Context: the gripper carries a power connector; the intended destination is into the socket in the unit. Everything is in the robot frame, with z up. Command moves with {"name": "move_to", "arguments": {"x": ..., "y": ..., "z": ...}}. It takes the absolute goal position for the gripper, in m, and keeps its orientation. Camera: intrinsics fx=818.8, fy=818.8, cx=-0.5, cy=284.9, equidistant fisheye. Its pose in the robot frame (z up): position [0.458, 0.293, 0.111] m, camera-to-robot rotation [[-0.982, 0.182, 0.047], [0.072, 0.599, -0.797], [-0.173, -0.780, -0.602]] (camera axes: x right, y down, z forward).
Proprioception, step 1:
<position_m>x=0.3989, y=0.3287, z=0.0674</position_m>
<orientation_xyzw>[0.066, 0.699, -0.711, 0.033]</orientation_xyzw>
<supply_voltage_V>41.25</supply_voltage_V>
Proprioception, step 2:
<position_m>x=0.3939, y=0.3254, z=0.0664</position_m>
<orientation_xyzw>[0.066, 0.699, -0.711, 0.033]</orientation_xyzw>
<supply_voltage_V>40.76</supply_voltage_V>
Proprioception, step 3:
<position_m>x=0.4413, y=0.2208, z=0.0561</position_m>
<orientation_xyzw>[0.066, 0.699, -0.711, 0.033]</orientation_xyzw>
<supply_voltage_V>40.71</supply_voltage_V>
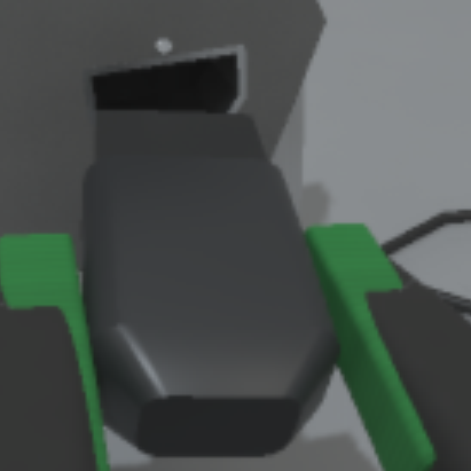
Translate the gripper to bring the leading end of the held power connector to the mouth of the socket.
{"name": "move_to", "arguments": {"x": 0.4395, "y": 0.2129, "z": 0.0591}}
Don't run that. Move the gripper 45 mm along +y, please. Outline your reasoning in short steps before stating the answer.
Now at x=0.4413, y=0.2208, z=0.0561
Move by x=0.0000, y=0.0450, z=0.0000
x: 0.4413 + 0.0000 = 0.4413
y: 0.2208 + 0.0450 = 0.2658
z: 0.0561 + 0.0000 = 0.0561
So: {"name": "move_to", "arguments": {"x": 0.4413, "y": 0.2658, "z": 0.0561}}
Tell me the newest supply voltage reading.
40.71 V
